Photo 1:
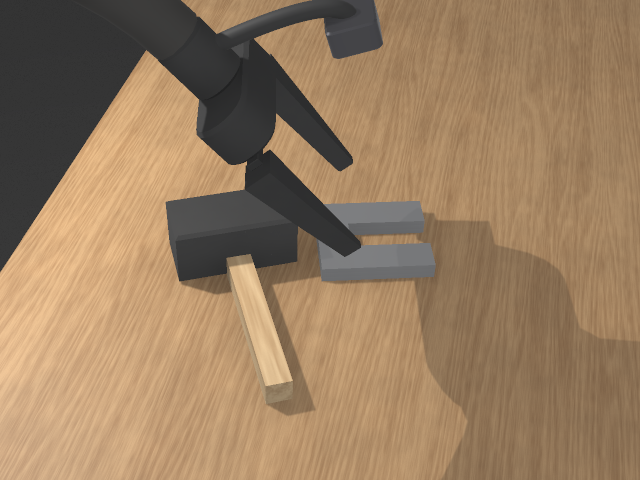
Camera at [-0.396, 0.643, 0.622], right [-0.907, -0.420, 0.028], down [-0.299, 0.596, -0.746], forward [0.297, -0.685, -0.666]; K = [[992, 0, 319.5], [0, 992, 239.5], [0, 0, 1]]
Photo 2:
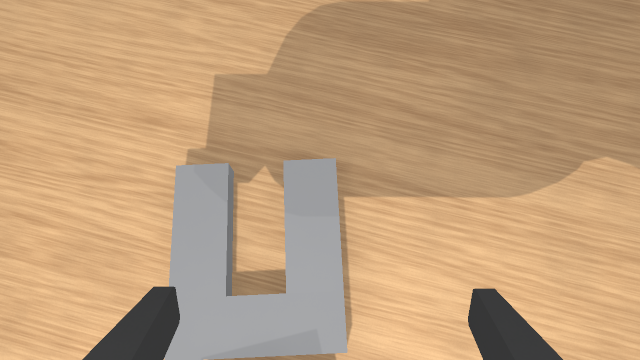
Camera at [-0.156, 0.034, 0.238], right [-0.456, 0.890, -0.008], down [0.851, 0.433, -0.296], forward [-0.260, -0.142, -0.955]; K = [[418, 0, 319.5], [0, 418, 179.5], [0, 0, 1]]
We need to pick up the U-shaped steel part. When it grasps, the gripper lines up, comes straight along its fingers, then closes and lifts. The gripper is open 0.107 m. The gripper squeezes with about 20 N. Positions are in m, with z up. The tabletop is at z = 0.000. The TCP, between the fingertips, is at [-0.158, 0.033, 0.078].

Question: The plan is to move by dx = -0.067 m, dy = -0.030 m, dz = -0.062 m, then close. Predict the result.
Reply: A finger hits the U-shaped steel part on the way in.

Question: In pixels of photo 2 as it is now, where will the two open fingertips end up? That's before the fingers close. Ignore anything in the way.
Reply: [234, 168] and [426, 169]
